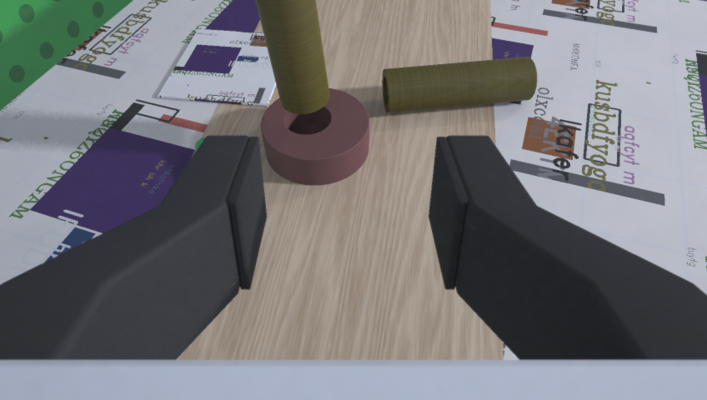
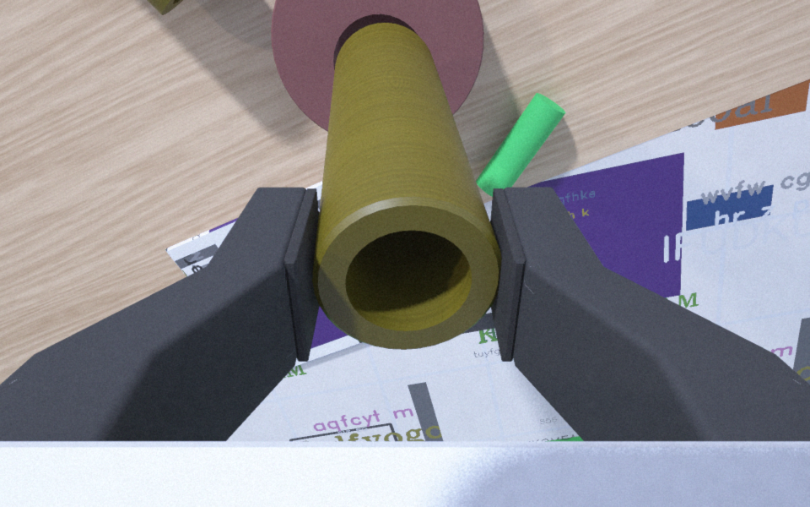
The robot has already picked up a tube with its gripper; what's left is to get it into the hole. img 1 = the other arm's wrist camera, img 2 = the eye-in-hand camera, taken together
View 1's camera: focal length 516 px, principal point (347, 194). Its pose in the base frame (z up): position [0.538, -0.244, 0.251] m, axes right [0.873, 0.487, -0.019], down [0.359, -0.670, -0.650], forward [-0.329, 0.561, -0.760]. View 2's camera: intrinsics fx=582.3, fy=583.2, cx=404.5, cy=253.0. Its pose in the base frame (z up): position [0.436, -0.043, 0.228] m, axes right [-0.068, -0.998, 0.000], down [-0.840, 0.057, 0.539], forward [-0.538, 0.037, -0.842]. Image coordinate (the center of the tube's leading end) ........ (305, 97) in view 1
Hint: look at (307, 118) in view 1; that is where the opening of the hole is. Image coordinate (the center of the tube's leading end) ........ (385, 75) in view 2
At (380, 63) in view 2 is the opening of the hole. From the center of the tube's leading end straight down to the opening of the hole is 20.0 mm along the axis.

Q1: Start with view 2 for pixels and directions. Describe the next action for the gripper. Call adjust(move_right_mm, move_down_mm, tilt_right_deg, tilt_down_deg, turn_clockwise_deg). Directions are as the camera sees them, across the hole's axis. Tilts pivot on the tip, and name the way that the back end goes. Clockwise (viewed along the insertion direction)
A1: adjust(-2.4, 1.6, -4, -2, 0)
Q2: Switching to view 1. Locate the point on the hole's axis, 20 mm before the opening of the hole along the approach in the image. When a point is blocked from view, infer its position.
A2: (305, 94)
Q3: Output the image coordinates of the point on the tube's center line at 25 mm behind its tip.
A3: (298, 64)
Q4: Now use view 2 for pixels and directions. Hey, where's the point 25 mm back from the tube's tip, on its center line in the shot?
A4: (388, 104)
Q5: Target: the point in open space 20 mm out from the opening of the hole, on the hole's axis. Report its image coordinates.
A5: (377, 80)
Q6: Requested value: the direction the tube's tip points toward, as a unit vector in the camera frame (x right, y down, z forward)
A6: [-0.06, -0.57, 0.82]
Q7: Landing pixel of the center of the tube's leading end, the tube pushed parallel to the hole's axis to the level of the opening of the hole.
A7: (386, 58)
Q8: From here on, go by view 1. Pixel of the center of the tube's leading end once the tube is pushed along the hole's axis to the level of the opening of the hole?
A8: (307, 121)
